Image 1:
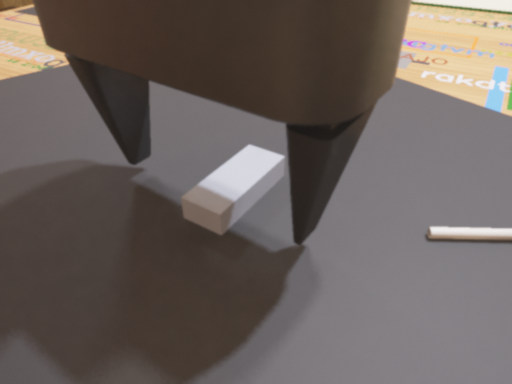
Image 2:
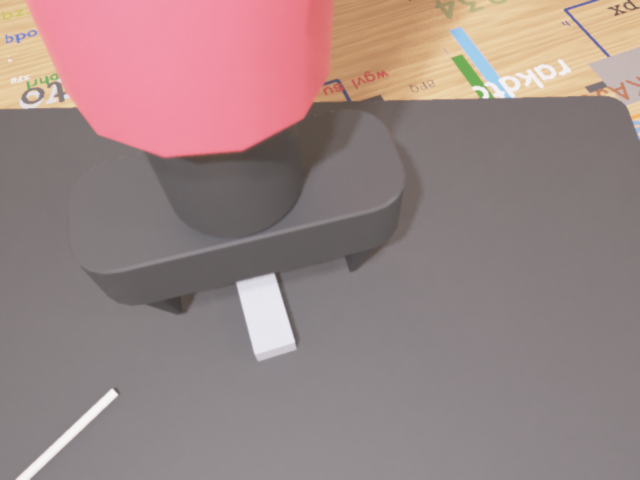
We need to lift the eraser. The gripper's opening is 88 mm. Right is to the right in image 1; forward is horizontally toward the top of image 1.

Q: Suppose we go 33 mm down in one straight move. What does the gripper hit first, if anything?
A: The table
